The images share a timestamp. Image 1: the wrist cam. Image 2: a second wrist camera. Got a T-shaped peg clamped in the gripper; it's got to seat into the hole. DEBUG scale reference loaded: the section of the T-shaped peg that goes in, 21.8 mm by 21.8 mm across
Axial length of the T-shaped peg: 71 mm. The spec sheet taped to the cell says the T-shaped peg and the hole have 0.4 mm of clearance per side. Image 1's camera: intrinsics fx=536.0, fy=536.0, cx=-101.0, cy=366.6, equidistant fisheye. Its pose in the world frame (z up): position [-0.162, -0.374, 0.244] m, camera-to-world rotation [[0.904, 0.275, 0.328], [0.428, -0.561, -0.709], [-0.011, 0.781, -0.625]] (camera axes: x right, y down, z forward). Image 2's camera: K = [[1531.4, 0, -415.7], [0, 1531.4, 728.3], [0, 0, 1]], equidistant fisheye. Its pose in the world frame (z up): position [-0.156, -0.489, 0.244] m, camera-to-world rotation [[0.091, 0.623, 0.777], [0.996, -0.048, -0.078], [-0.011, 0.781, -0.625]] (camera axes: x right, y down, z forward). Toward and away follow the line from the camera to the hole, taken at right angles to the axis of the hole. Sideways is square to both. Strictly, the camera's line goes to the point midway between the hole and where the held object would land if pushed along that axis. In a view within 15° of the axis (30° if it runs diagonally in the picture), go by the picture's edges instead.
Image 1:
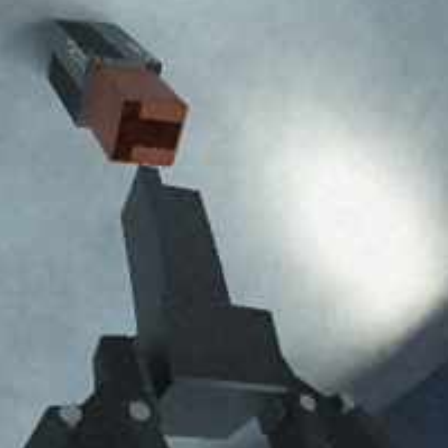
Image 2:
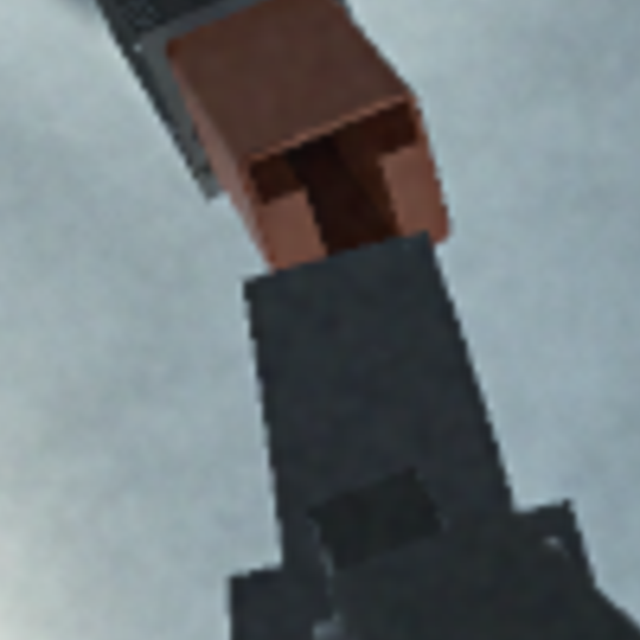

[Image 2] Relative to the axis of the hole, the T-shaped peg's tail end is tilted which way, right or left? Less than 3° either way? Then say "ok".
Left
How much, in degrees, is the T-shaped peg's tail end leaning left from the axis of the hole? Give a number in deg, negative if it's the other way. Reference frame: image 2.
9
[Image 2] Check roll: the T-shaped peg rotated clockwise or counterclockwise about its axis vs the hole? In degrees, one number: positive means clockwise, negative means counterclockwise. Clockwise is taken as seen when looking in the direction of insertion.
1
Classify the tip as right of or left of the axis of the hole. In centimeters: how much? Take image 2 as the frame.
Left, 0.8 cm
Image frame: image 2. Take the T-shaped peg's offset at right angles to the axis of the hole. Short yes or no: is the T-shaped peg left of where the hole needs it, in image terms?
Yes
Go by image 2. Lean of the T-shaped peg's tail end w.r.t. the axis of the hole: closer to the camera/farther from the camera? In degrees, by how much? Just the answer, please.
Closer, 9°
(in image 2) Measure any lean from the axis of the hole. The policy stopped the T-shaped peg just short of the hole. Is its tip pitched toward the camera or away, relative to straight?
Its tip is pitched away from the camera.
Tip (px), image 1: (162, 196)
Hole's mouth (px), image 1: (148, 133)
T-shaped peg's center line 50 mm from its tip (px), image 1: (192, 337)
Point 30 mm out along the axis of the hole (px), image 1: (183, 181)
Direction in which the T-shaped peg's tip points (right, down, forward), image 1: [0.12, -0.88, 0.46]
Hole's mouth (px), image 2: (350, 201)
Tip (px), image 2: (357, 333)
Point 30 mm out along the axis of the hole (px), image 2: (442, 347)
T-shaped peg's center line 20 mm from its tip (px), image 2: (384, 445)
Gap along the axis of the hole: 2.6 cm
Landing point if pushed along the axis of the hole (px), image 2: (284, 207)
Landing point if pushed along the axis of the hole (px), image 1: (135, 154)
